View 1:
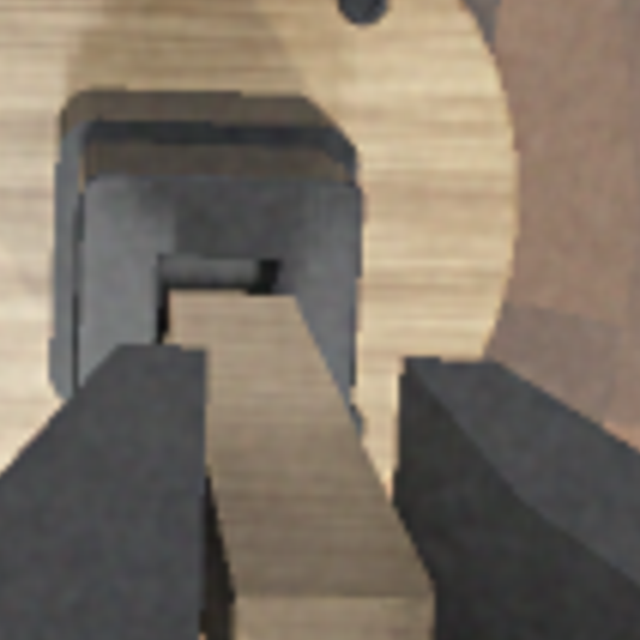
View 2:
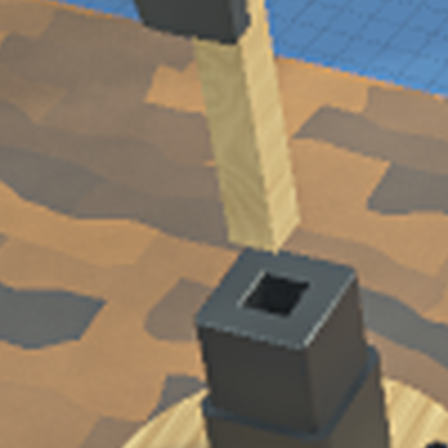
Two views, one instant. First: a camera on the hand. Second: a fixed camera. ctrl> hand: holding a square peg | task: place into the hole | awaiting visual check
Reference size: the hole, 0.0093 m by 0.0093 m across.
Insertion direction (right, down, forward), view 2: [0.07, 0.75, 0.66]
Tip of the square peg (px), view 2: [265, 232]
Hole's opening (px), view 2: [275, 293]
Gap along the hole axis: 14.5 mm

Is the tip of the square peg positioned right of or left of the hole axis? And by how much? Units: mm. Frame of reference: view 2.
0.1 mm right
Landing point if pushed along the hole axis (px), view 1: [216, 317]
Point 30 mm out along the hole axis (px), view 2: [252, 163]
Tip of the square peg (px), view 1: [227, 352]
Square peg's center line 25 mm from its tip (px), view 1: [250, 429]
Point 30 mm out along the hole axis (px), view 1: [241, 396]

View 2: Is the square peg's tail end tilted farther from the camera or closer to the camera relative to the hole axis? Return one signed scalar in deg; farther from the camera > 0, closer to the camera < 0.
0
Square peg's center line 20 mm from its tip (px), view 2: [249, 143]
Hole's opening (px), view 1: [216, 316]
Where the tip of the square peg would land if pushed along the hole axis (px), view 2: [275, 293]
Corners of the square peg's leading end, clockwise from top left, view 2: [254, 210], [299, 221], [276, 253], [230, 242]

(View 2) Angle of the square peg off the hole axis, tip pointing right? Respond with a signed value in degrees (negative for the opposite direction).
0
